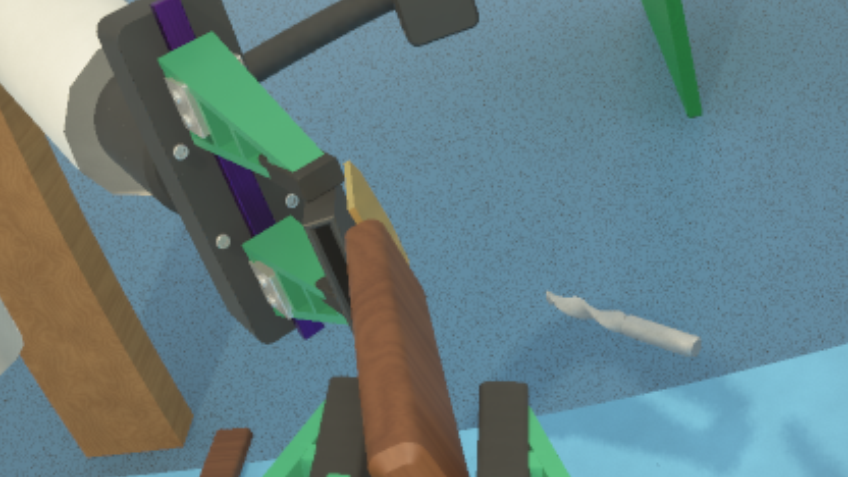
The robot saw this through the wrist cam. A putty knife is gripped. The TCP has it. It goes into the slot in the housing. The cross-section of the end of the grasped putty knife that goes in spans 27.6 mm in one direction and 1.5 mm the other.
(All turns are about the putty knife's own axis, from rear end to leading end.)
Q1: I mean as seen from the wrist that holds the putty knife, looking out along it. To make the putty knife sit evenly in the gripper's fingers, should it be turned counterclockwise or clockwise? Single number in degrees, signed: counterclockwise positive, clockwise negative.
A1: -27
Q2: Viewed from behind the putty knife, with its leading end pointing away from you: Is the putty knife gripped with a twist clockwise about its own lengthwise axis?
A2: No
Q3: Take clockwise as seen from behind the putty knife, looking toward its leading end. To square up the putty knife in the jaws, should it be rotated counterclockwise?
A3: No
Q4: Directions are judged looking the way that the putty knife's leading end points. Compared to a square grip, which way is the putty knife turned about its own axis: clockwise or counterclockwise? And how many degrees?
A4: Counterclockwise, 27°
